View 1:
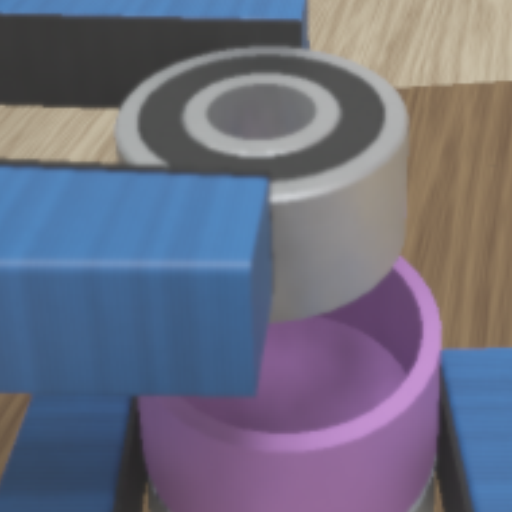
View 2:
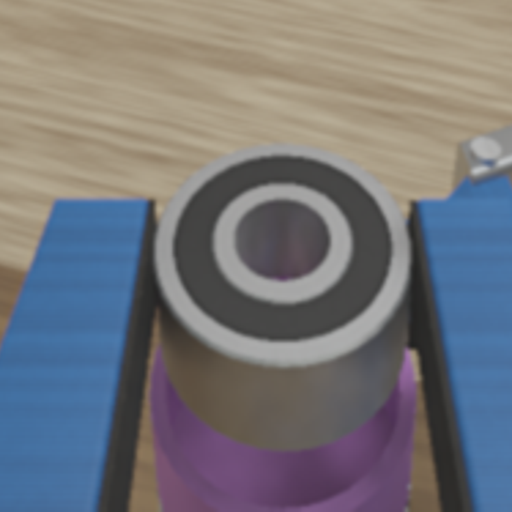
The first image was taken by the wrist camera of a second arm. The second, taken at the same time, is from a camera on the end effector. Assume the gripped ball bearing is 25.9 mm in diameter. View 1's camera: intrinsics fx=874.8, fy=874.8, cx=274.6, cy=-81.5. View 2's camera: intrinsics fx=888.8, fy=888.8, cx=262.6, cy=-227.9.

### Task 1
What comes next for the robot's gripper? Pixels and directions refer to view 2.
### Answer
Shift the gripped ball bearing 1.7 mm away from the camera. Then guide it straight in.
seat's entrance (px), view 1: (286, 317)
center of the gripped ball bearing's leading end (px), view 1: (265, 219)
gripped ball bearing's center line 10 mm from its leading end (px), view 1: (261, 124)
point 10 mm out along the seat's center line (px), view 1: (284, 230)
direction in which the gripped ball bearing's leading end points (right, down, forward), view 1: [0.03, 0.95, 0.31]
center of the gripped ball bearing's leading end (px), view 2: (282, 319)
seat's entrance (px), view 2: (282, 376)
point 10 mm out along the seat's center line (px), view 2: (281, 311)
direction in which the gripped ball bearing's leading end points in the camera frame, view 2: [0.01, 0.93, 0.36]
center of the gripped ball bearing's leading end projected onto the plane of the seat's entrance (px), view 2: (283, 391)
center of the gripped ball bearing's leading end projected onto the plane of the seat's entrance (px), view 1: (268, 316)
